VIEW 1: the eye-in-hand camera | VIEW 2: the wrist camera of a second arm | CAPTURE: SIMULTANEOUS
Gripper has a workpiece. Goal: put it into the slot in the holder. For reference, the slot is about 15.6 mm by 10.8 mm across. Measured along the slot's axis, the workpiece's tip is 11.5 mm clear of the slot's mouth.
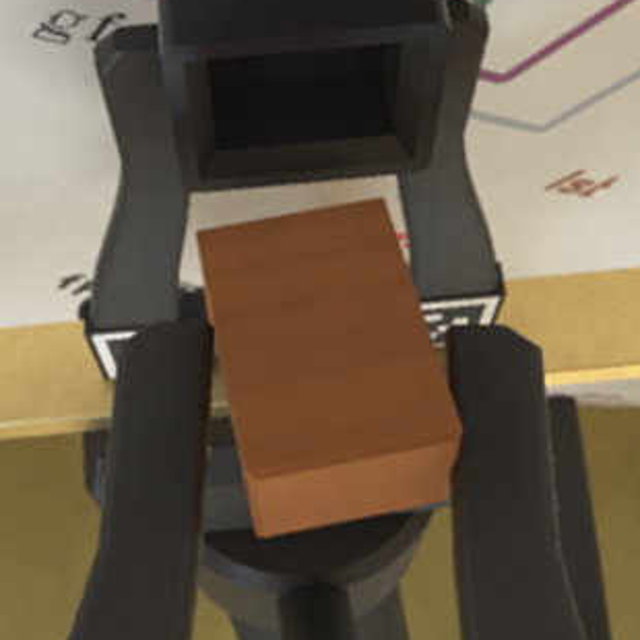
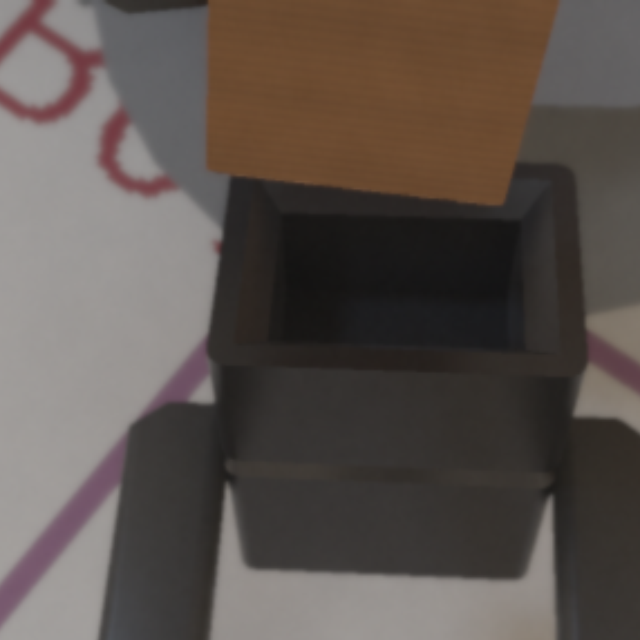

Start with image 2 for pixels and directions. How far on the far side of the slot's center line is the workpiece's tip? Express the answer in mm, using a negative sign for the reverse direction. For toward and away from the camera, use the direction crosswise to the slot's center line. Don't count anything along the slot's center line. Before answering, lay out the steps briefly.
Image 2: tip at (357, 134), slot at (399, 258)
Image 1: tip at (290, 251), slot at (306, 115)
Let g be the gap along the axis, d the offset away from image 2's camera, and s the offset to the right in image 2
s ≈ -2.6 mm
In image 2 it looks 6.1 mm out along the axis: 0.69 g + 0.72 d + 0.02 s = 6.1
In image 1 it looks 10.1 mm out along the axis: 0.75 g - 0.66 d + 0.05 s = 10.1
Solving: g = 11.5 mm, d = -2.5 mm
Answer: -2.5

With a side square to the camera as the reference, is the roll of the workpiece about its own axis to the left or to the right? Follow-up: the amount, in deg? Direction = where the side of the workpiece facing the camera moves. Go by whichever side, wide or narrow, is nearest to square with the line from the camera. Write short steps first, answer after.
Across its tip, its midline runs from (226, 118) to (487, 149)
Square to the camera, that would run from (227, 115) to (487, 153)
So it's rolled about 3° to the right
Answer: right, 3 degrees

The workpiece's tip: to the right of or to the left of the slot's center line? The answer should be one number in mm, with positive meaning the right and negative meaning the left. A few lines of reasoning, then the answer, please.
Tip at (357, 134), slot at (399, 258)
Gap along the axis ≈ 11.5 mm
Pushed straight in, it lands at (356, 288)
Its miss has a component of 41.9 px to the left
Scale that way ≈ 16.41 px/mm
Offset = 41.9 / 16.41 = 2.6 mm
Answer: -2.6

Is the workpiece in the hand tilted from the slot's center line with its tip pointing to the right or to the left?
left

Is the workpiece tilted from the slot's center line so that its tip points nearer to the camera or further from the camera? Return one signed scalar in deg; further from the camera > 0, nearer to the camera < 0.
-5

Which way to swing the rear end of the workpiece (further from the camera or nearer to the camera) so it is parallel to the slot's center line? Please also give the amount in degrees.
nearer, 5 degrees

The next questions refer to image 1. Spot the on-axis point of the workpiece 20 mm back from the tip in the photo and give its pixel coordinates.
(348, 464)

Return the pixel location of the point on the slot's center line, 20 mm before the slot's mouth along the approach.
(334, 323)

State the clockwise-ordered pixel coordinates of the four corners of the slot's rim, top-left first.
(207, 76), (405, 58), (395, 150), (218, 167)

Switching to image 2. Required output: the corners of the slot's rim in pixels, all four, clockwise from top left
(279, 192), (524, 199), (529, 330), (265, 321)

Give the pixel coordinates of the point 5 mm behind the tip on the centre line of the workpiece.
(370, 45)

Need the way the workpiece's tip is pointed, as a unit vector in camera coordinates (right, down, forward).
[-0.10, 0.56, 0.82]

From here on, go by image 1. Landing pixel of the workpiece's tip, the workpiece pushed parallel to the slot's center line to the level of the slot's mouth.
(277, 138)
